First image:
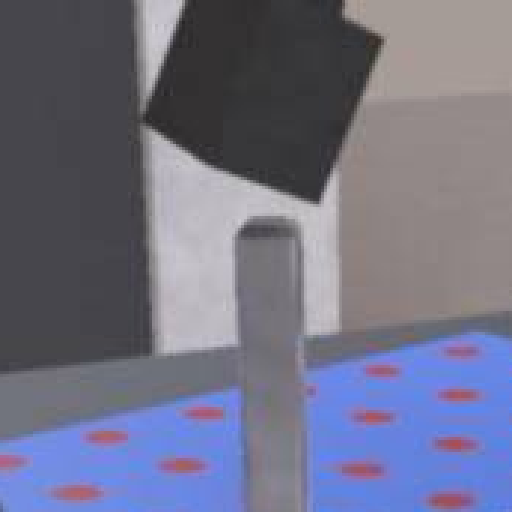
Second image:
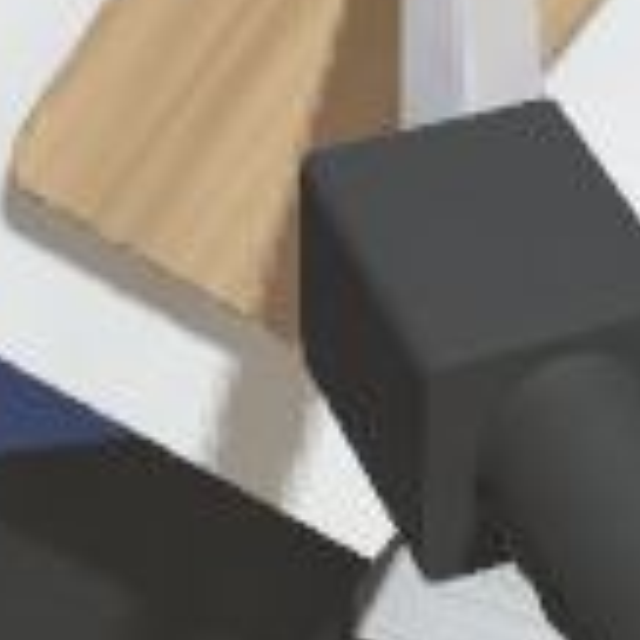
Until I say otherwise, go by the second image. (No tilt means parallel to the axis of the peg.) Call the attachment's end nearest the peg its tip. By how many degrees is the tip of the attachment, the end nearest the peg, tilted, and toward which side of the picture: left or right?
21.7° to the left
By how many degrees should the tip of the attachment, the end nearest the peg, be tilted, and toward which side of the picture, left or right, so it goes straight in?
21.7° to the right
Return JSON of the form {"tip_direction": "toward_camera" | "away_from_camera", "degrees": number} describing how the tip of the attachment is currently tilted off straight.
{"tip_direction": "toward_camera", "degrees": 9.5}
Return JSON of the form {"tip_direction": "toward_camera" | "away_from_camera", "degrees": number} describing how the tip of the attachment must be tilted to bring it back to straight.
{"tip_direction": "away_from_camera", "degrees": 9.5}
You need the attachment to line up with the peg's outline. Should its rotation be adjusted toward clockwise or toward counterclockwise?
It should be adjusted toward clockwise.
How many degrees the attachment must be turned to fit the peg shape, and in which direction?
35.3° clockwise
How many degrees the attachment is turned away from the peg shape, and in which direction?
35.3° counterclockwise
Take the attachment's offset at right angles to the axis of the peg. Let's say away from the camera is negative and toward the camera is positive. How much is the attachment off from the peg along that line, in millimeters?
+2.8 mm
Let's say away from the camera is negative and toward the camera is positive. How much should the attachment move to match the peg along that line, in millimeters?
-2.8 mm
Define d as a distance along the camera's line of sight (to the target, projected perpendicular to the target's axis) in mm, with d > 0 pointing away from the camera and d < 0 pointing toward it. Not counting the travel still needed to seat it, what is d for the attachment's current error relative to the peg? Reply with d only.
-2.8
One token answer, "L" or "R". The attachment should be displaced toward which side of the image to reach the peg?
R
